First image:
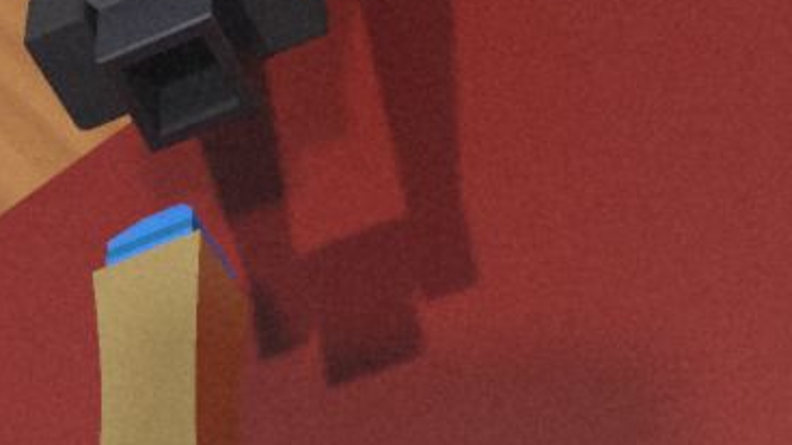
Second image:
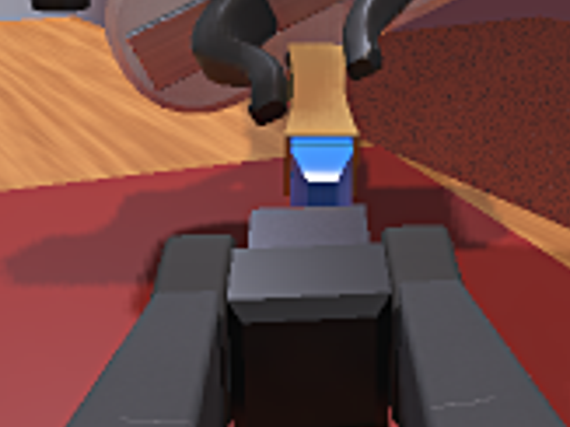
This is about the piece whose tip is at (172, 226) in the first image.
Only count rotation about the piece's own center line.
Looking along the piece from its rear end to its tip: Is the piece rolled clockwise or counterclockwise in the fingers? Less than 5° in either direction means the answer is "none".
counterclockwise
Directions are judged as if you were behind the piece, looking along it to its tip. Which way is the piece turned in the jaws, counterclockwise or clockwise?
counterclockwise
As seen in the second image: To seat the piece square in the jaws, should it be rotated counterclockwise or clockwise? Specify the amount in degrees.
counterclockwise, 28°
